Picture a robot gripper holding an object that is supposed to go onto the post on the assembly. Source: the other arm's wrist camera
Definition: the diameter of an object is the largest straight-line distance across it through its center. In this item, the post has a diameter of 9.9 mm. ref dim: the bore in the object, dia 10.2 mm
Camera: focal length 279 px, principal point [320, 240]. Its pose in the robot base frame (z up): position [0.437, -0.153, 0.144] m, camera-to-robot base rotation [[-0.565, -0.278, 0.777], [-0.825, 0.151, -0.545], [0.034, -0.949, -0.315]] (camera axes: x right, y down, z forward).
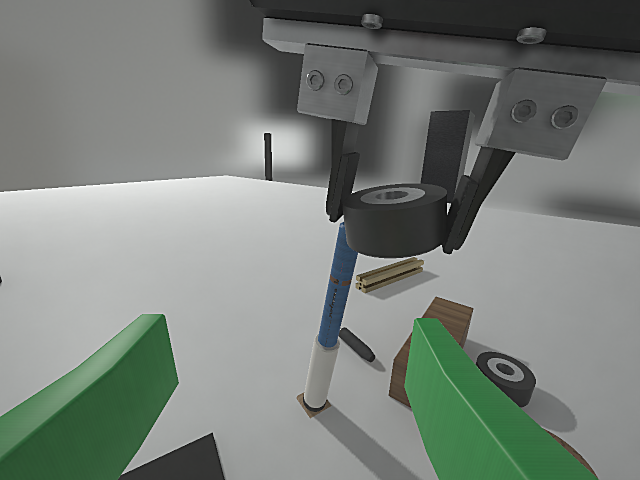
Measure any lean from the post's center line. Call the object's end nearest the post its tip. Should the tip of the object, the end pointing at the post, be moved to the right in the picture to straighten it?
No
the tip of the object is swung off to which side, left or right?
right
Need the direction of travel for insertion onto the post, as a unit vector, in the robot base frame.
[0.19, 0.00, -0.98]
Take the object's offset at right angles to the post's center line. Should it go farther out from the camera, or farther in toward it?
Farther out from the camera, 16.0 mm.
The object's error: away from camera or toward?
Toward the camera.
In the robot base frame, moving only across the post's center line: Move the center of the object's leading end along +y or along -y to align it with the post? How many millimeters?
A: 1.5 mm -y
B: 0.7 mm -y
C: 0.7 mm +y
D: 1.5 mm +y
A
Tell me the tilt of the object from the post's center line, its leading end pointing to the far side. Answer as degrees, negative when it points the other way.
-2
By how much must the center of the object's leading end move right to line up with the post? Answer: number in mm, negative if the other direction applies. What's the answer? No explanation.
-15.8
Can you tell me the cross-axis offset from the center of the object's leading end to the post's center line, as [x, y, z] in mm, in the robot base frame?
[22.0, -1.5, 4.3]
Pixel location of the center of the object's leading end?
[394, 238]
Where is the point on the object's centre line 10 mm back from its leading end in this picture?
[392, 209]
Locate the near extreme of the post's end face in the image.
[350, 228]
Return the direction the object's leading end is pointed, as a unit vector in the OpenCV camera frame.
[0.15, 0.92, 0.36]
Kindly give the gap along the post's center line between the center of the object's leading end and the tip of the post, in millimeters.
5.7 mm
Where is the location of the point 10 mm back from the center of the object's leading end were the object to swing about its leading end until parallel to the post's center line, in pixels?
[402, 210]
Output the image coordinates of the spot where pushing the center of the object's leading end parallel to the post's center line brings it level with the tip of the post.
[390, 252]
